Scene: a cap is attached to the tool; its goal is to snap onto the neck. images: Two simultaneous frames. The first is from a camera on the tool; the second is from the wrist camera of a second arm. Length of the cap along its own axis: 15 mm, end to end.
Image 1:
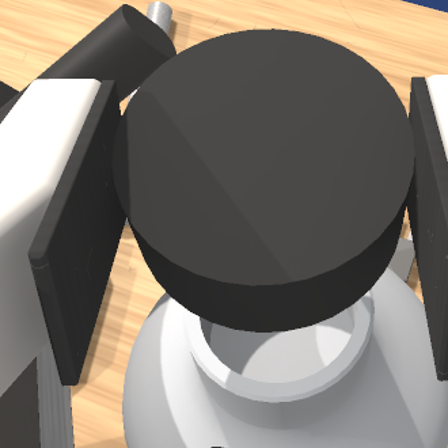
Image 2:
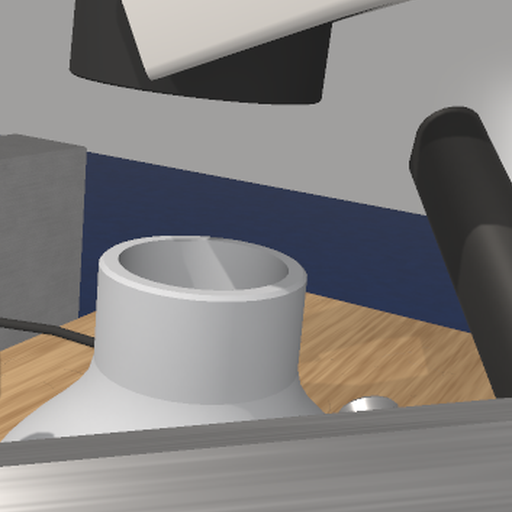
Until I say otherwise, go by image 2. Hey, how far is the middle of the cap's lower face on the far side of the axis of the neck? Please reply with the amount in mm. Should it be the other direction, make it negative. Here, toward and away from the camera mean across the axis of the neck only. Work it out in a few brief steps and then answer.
Image 2: lower end at (195, 85), neck at (203, 262)
Image 1: lower end at (269, 205), neck at (278, 305)
Let g be the gap along the axis, d the offset away from image 2's camera, and s the offset to the right in image 2
s ≈ -3.1 mm
In image 2 it looks 25.4 mm out along the axis: 0.96 g + 0.29 d = 25.4
In image 1 it looks 0.5 mm across the axis (right is positive): 1.0 d + 0.02 s = 0.5
Solving: g = 26.3 mm, d = 0.6 mm
Final answer: 0.6
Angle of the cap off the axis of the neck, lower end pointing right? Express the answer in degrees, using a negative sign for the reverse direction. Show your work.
Lower end at (195, 85)
10 mm back along its center line: (203, 15)
If it were straight, that would be at (200, 15)
The difference has a component of 3.0 px right
At about 7.02 px/mm, that's 3.0 / 7.02 = 0.4 mm
Its top leans asin(0.4 / 10) = 2° that way, so its lower end points left
Final answer: -2
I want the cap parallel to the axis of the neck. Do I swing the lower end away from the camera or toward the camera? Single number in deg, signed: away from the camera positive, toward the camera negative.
0
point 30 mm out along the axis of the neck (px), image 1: (266, 212)
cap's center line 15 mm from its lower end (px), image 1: (264, 146)
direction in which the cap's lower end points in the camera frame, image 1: [0.00, 0.52, 0.86]
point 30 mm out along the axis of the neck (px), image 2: (219, 62)
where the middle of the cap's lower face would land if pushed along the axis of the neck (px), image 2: (183, 259)
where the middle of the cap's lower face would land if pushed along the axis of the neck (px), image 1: (279, 287)
